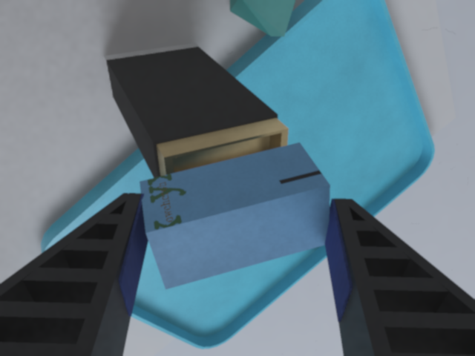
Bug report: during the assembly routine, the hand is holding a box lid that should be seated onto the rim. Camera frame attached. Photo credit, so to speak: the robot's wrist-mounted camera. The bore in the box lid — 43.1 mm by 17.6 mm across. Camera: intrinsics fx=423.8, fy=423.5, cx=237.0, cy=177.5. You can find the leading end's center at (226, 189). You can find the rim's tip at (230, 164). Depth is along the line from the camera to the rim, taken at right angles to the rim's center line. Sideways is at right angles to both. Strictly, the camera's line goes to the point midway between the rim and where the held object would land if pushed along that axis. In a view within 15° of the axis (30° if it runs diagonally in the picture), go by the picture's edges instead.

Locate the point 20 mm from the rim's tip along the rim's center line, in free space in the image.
(258, 199)
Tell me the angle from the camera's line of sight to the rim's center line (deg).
40
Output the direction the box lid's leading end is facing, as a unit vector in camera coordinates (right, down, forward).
[-0.25, -0.58, 0.78]
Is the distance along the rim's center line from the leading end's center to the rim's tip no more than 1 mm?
No
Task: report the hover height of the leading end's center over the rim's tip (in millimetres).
8.9
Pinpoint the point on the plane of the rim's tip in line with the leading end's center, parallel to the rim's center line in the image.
(215, 174)
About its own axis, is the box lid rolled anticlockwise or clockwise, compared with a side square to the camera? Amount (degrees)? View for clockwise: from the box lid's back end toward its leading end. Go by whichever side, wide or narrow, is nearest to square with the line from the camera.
9° clockwise
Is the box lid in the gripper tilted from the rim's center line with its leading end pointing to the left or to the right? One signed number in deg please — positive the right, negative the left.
9
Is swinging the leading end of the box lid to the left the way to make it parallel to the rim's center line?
Yes
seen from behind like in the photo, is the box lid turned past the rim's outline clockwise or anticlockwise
anticlockwise
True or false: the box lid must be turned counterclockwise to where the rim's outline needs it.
False
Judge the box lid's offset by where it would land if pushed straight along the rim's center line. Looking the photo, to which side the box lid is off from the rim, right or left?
Left
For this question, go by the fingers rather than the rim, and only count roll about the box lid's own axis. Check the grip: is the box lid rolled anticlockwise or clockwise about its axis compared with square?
Anticlockwise
